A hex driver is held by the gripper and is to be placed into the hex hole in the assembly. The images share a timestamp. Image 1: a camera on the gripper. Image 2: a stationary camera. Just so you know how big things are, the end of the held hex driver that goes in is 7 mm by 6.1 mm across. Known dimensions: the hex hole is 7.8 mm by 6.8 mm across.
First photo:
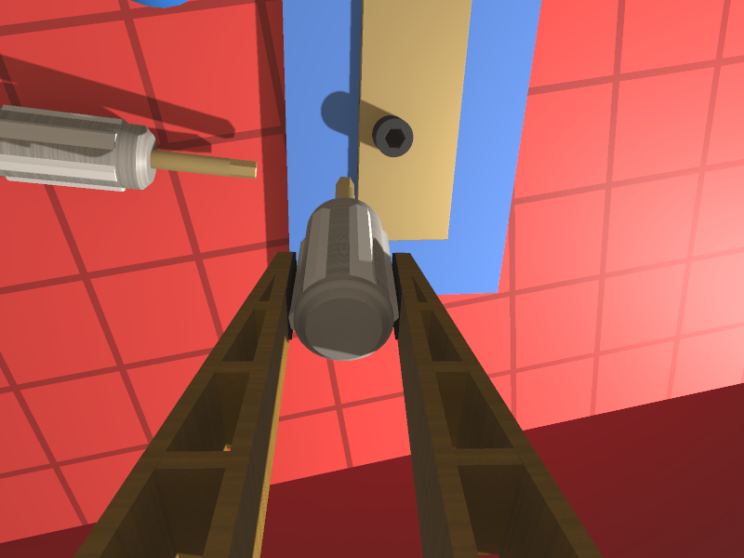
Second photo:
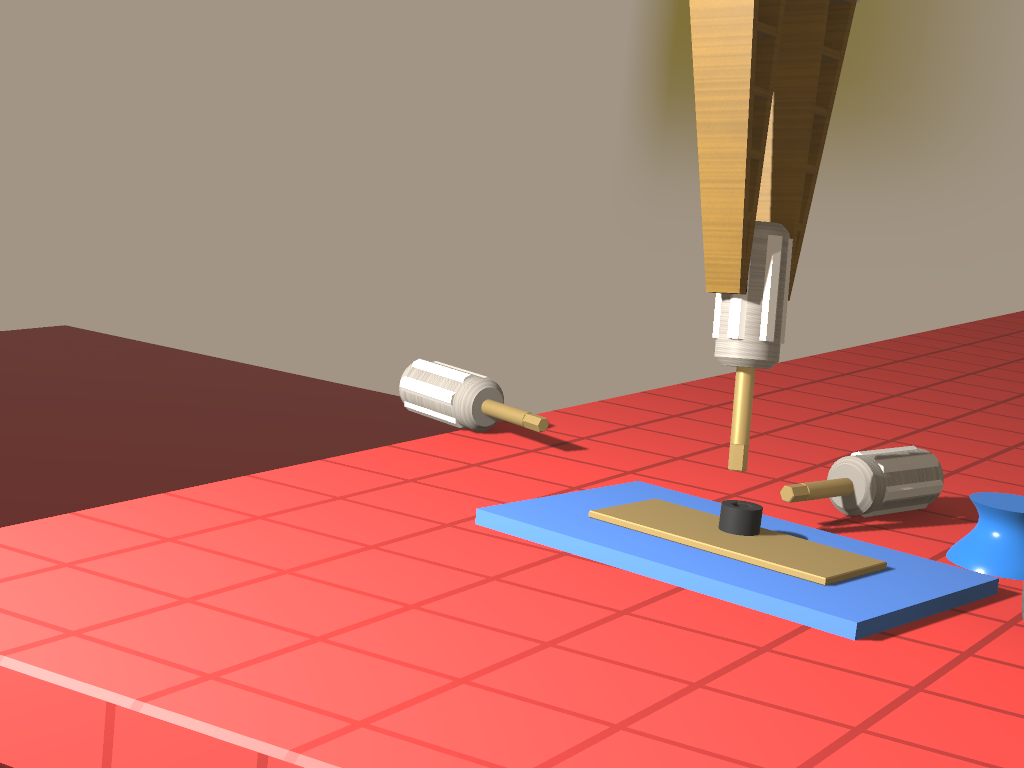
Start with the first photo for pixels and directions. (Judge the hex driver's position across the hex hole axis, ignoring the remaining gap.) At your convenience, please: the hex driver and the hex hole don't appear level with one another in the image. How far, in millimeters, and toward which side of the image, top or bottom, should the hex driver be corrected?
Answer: Toward the top, 16 mm

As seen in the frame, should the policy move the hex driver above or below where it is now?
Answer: Above

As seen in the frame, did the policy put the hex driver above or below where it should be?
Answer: Below

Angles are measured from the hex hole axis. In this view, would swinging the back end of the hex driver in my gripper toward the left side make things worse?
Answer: Yes

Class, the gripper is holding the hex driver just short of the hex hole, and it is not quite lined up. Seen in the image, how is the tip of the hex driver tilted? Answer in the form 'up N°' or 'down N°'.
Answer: up 7°

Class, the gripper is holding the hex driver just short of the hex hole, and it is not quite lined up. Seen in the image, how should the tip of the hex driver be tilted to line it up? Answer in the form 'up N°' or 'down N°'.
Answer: down 7°

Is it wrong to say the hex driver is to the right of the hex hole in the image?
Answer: Yes

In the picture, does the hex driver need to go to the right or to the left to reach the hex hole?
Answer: It needs to go to the right.
